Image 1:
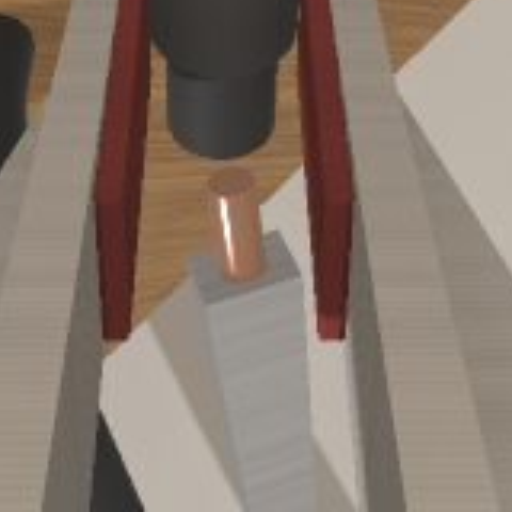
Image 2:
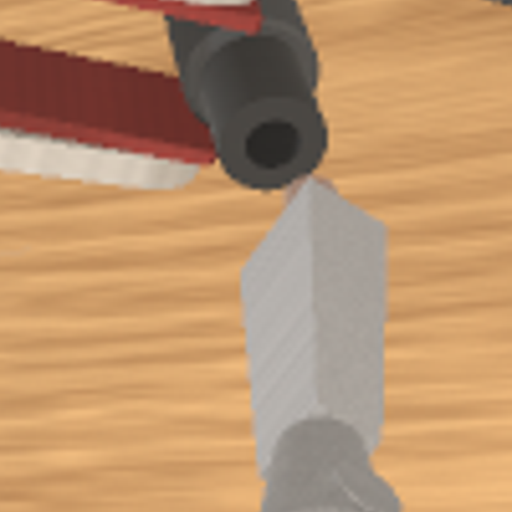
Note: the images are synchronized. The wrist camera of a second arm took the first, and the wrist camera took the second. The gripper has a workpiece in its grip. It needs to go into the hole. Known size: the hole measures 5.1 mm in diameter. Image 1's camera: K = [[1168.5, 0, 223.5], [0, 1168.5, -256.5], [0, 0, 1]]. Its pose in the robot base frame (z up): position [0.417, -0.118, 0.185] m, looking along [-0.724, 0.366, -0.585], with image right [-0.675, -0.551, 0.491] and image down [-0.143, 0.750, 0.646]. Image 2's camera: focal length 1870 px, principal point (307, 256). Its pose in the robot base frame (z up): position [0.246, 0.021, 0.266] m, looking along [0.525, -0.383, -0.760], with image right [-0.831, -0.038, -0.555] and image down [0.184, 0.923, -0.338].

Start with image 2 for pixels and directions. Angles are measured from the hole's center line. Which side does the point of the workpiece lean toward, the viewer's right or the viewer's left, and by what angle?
The viewer's right, 7°
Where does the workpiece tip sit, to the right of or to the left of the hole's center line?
Right
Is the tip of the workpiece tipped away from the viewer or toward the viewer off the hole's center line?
Away
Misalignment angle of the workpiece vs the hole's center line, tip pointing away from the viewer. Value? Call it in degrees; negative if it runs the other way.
15
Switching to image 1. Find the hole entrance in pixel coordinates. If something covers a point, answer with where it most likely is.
(220, 117)
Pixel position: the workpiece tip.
(230, 181)
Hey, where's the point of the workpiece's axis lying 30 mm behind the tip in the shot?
(267, 430)
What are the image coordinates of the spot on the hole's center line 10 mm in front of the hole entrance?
(219, 192)
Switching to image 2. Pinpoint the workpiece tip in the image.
(311, 200)
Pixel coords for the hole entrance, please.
(273, 144)
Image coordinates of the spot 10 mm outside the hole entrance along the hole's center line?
(294, 209)
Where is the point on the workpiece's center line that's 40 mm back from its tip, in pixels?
(319, 444)
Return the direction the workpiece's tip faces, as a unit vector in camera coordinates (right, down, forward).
[-0.01, -0.43, 0.90]
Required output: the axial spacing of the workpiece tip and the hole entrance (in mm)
10 mm
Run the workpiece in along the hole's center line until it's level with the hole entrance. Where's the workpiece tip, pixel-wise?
(289, 136)
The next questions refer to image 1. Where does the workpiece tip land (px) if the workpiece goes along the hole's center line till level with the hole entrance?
(232, 107)
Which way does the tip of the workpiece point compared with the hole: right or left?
Left
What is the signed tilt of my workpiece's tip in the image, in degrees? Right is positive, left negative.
-9°
